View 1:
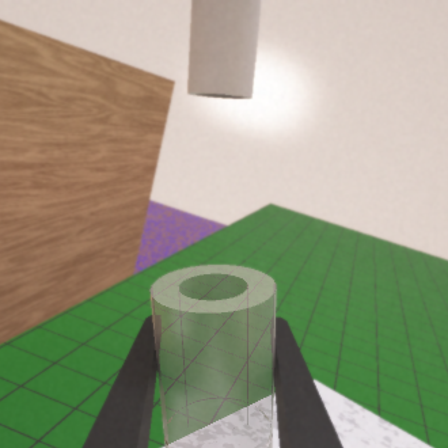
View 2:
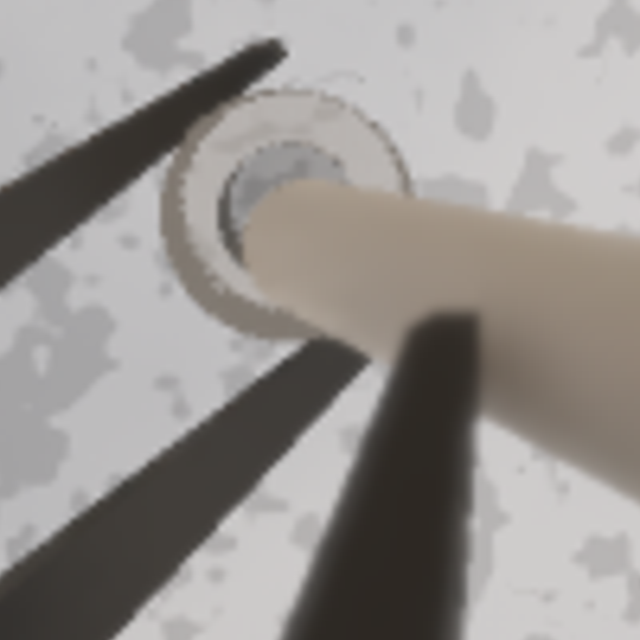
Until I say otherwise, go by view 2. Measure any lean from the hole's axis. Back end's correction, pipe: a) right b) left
b
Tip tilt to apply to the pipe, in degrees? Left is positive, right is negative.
-9°
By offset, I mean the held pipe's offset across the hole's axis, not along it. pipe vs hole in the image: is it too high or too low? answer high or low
low
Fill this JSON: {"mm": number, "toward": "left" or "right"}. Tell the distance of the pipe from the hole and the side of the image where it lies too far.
{"mm": 1.8, "toward": "right"}
